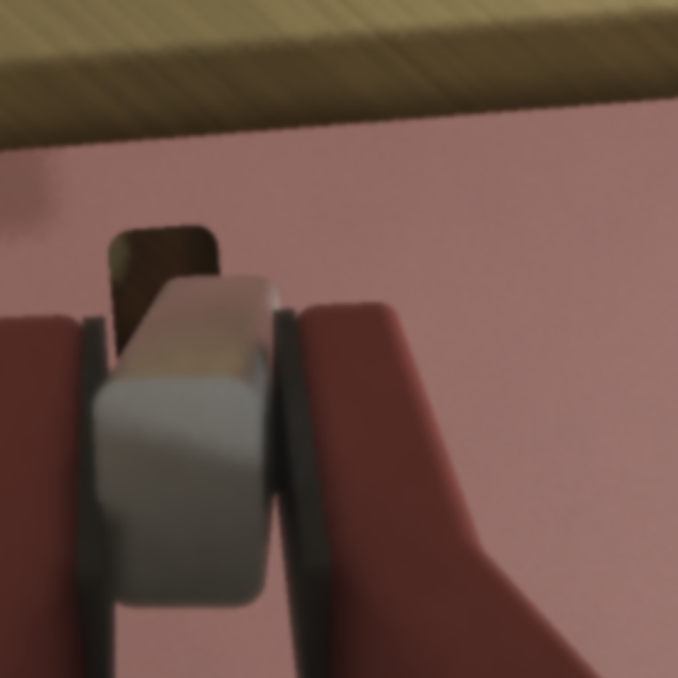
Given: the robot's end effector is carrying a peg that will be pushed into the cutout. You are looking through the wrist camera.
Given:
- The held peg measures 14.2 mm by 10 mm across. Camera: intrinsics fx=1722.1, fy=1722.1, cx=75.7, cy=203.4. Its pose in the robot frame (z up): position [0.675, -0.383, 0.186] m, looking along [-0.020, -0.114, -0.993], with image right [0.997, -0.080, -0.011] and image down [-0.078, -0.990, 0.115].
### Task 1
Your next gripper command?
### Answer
Swing the peg's tail end 8° right, pivoting on its tip. Move the peg 3 mm left. Then push it straight in.

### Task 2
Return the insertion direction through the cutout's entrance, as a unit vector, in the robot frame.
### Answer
[0.00, 0.00, -1.00]

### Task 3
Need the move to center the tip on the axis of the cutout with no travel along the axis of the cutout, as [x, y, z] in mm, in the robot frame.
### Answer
[-3.4, 0.2, 0.0]

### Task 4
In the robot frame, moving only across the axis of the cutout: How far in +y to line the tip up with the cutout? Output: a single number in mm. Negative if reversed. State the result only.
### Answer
0

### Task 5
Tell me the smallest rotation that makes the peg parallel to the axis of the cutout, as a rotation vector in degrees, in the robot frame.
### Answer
[1, 7, 0]

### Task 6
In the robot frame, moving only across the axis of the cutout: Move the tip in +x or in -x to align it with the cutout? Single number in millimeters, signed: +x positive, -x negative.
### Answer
-3

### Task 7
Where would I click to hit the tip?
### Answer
(221, 359)

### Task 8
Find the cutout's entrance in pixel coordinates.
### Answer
(167, 302)

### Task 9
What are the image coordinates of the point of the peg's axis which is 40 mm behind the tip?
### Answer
(183, 482)

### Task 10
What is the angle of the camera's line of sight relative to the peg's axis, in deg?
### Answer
12°

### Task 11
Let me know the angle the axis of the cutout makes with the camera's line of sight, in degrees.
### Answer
10°

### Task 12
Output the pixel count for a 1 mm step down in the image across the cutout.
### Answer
9.7

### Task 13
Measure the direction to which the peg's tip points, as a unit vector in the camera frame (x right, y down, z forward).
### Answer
[0.14, -0.10, 0.98]

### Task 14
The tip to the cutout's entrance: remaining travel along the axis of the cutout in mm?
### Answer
Unclear from nearly end-on: about 25 to 43 mm. A side view would settle it.

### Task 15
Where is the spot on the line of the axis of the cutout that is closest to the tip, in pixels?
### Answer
(181, 360)

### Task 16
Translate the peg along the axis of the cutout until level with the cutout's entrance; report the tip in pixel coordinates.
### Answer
(201, 301)
